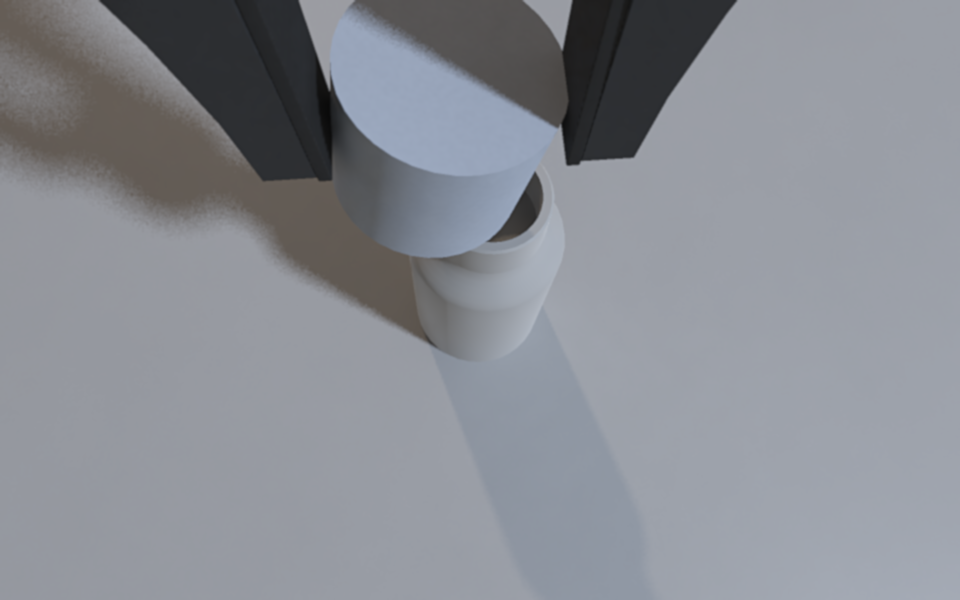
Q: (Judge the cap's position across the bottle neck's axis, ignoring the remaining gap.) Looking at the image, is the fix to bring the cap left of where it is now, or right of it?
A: The fix is to bring it right.

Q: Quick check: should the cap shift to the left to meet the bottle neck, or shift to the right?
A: It should shift to the right.

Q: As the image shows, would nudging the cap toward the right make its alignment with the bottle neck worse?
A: No

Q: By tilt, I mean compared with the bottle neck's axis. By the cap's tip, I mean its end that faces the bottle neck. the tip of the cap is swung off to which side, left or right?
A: left

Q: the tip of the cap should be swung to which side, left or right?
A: right

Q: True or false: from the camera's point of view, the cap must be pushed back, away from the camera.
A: True
